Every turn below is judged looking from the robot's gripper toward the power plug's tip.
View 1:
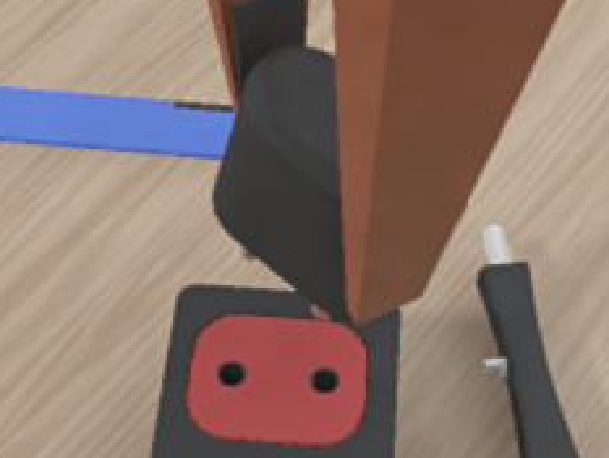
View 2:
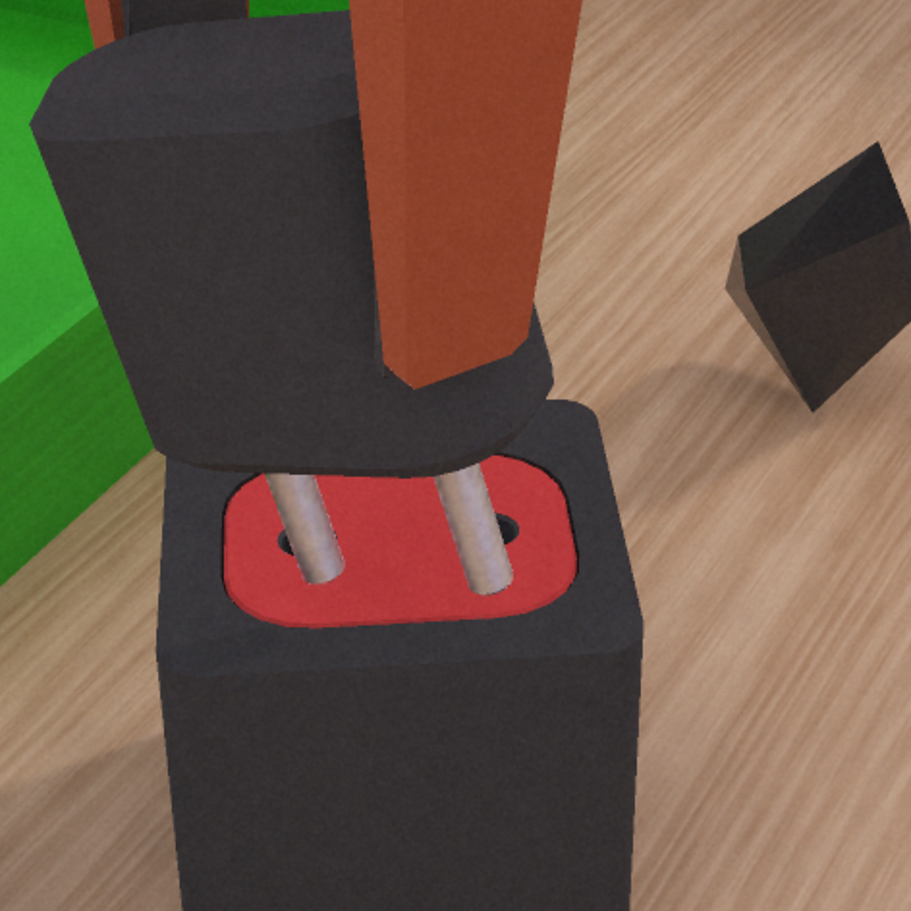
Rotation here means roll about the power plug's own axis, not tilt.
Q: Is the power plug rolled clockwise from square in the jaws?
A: No
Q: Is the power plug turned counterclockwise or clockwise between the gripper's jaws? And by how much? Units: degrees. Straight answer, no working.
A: Counterclockwise, 29°
